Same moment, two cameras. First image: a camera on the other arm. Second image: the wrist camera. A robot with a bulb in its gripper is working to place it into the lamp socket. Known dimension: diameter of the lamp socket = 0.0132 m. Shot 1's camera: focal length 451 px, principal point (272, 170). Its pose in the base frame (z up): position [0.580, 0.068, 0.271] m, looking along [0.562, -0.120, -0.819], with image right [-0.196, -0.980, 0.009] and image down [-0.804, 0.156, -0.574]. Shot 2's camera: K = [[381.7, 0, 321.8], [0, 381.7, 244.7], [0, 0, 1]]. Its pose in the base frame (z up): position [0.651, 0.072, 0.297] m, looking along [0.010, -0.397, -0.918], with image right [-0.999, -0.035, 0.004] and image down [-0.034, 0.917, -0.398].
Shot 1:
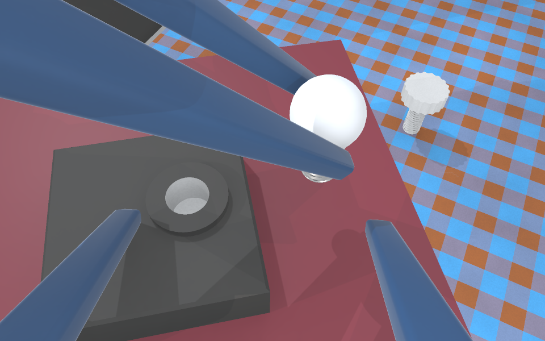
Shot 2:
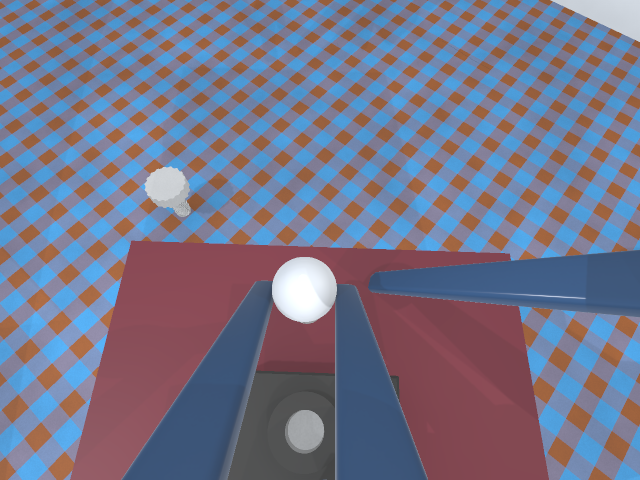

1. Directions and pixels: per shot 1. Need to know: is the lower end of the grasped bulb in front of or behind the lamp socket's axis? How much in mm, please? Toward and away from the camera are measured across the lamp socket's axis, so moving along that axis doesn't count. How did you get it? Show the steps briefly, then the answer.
Leading end at (319, 167), lamp socket at (187, 195)
Gap along the axis ≈ 1.6 mm
Pushed straight in, it lands at (318, 170)
Its miss has a component of 18.7 px away from the viewer
Scale that way ≈ 2.71 px/mm
Offset = 18.7 / 2.71 = 6.9 mm
=> 6.9 mm behind
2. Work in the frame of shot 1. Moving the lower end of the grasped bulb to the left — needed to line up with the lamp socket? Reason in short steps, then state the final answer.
Leading end at (319, 167), lamp socket at (187, 195)
Gap along the axis ≈ 1.6 mm
Pushed straight in, it lands at (318, 170)
Its miss has a component of 132.2 px to the right
Scale that way ≈ 3.25 px/mm
Offset = 132.2 / 3.25 = 40.7 mm
=> Yes
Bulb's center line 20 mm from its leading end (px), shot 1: (325, 125)
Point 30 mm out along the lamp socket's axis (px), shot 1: (169, 131)
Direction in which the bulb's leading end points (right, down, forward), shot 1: [-0.01, 0.57, 0.82]
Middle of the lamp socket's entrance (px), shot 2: (304, 431)
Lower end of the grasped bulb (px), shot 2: (307, 308)
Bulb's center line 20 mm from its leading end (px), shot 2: (305, 293)
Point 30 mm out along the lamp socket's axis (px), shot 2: (300, 436)
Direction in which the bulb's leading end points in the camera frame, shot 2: [0.00, 0.40, 0.92]
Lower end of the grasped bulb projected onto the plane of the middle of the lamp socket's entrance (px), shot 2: (307, 309)
